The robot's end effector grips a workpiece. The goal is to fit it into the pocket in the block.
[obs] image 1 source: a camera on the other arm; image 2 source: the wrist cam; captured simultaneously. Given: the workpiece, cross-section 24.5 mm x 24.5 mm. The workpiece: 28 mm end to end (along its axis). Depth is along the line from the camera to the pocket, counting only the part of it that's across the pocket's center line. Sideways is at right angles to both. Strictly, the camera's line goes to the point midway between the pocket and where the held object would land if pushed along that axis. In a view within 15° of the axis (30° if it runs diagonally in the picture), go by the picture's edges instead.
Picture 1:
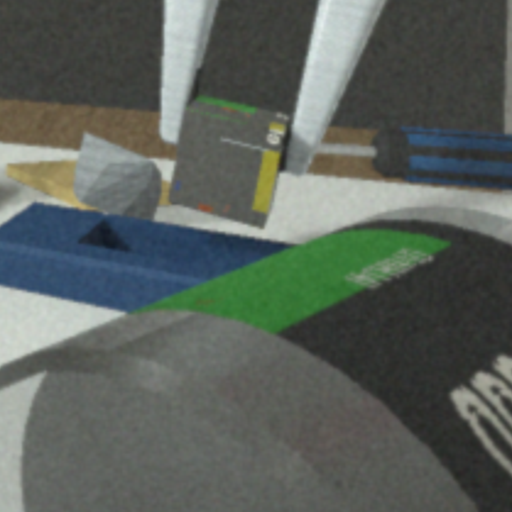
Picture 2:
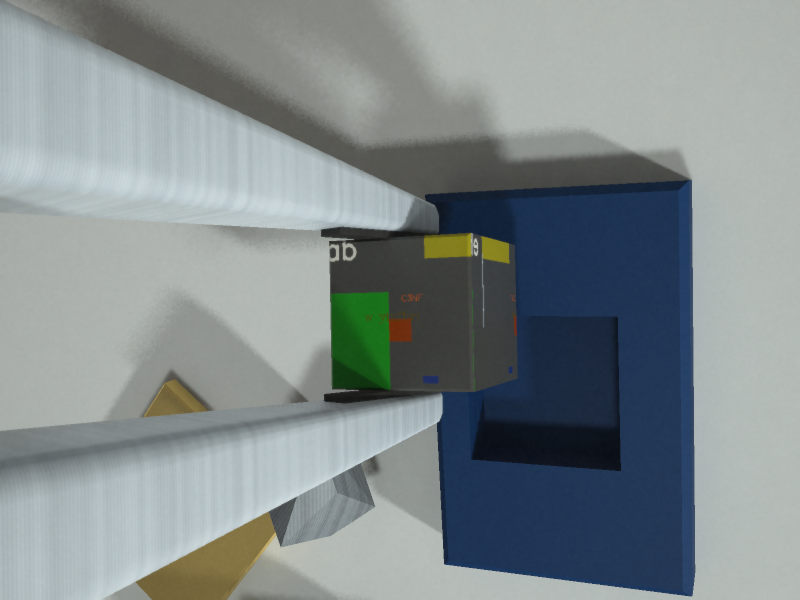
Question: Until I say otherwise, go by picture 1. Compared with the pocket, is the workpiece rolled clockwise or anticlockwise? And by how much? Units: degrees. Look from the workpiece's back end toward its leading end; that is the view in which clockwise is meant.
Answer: anticlockwise, 1 degree

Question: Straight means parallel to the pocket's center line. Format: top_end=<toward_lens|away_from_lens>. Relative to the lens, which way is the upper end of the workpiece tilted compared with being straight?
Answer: top_end=toward_lens

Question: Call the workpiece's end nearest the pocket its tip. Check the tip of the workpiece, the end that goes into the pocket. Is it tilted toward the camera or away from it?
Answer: Away from it

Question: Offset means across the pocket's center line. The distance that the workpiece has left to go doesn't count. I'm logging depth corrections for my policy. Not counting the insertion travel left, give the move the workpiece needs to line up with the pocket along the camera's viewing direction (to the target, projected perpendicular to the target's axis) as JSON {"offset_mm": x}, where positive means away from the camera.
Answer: {"offset_mm": -11.0}

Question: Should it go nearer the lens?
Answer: Yes
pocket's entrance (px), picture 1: (145,239)
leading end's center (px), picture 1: (220,205)
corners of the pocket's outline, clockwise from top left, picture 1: (76,242), (103,217), (212,235), (193,264)
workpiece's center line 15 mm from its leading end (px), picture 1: (230,154)
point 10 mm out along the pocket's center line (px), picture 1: (146,204)
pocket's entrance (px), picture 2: (540,391)
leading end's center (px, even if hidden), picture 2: (453,312)
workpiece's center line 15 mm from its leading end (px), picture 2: (426,313)
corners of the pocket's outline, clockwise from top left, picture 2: (464,315), (617,316), (620,471), (471,459)
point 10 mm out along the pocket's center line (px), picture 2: (528,404)
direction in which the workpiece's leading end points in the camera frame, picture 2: [0.38, 0.01, 0.92]
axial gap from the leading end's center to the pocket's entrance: 9.3 mm
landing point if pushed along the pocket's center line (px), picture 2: (468,305)
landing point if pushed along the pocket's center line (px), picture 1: (219,238)
